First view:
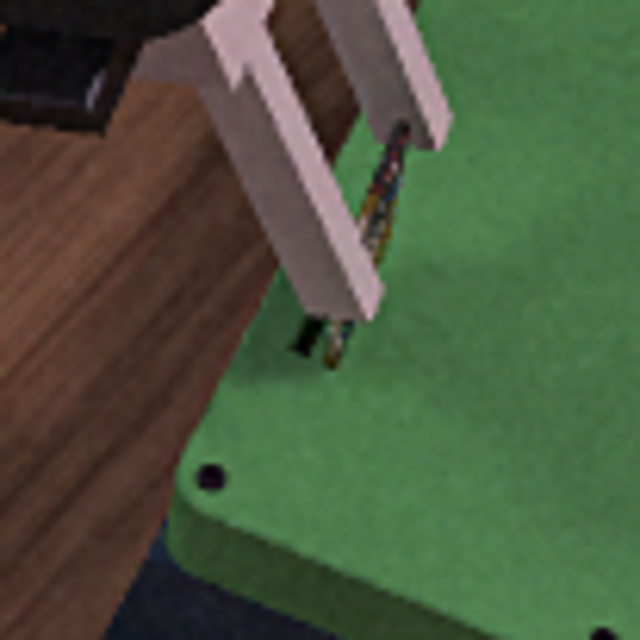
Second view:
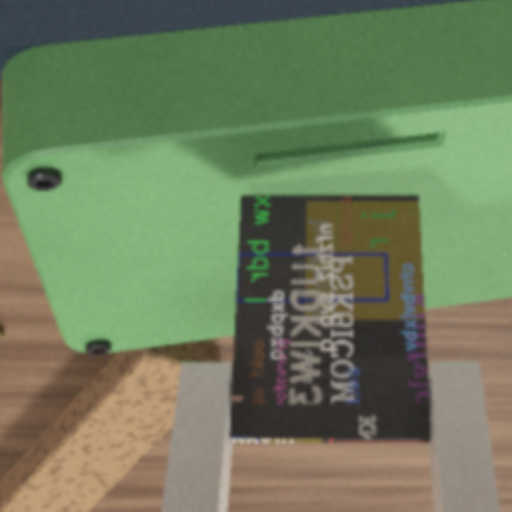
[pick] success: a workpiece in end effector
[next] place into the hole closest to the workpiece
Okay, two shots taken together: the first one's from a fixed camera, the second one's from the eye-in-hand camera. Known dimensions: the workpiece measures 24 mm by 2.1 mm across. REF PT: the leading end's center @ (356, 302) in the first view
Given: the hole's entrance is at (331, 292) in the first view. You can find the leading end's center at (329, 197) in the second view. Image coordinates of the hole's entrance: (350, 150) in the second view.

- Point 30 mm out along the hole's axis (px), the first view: (360, 162)
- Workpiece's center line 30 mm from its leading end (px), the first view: (374, 196)
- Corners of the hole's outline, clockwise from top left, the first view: (352, 231), (368, 238), (309, 355), (292, 347)
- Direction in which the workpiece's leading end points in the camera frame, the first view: [-0.18, 0.35, 0.92]
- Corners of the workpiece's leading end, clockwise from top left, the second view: (240, 194), (419, 194), (418, 201), (241, 201)
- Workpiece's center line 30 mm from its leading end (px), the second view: (330, 423)
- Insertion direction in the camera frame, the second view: [-0.16, -0.81, 0.57]
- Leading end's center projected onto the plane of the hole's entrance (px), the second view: (324, 169)
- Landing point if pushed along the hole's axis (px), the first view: (352, 320)
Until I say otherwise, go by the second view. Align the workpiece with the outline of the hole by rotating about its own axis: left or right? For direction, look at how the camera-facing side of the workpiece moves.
Right
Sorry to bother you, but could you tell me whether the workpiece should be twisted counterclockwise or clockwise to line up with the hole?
Clockwise
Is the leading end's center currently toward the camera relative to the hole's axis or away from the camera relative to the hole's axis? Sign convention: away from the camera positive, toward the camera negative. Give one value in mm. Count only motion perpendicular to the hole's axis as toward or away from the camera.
+4.2
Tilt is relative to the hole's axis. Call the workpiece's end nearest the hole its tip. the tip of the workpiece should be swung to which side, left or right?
left
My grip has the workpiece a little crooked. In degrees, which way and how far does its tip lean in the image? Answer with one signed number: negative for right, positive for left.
-9°
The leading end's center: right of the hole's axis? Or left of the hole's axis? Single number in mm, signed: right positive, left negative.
-3.8
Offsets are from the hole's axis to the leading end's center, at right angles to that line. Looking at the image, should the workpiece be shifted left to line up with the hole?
No
